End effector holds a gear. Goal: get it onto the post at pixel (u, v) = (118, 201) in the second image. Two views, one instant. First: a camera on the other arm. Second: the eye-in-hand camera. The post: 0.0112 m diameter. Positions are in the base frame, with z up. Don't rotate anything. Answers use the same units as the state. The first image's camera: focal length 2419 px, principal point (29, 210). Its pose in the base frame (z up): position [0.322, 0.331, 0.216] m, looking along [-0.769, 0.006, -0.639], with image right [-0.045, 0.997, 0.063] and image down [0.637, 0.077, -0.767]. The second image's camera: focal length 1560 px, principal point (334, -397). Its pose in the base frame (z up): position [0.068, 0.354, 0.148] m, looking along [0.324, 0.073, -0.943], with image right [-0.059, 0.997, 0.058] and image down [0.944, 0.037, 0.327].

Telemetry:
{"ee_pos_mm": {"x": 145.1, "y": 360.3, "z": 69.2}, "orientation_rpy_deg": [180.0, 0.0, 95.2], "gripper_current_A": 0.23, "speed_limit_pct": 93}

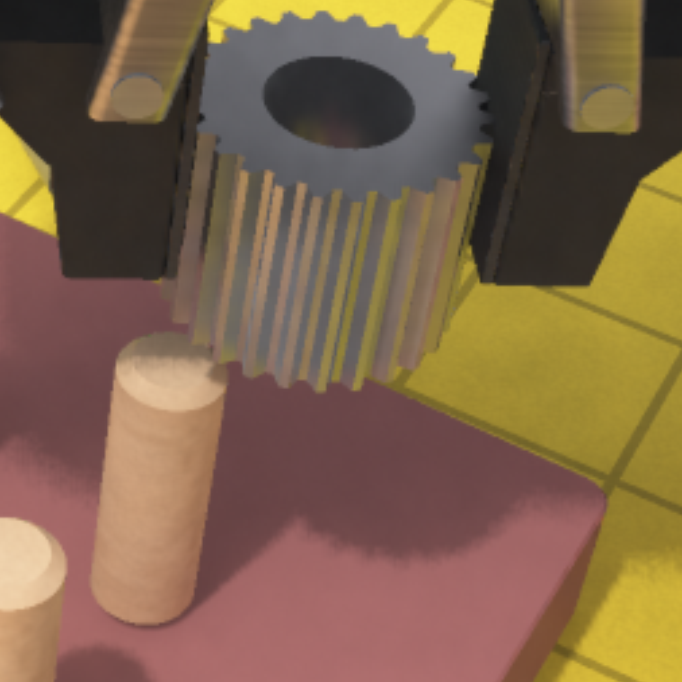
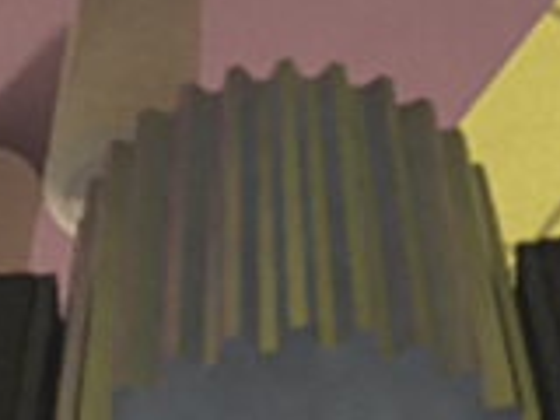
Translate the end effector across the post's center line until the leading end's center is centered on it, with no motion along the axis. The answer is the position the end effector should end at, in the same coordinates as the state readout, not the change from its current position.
{"x": 148.6, "y": 348.1, "z": 69.2}
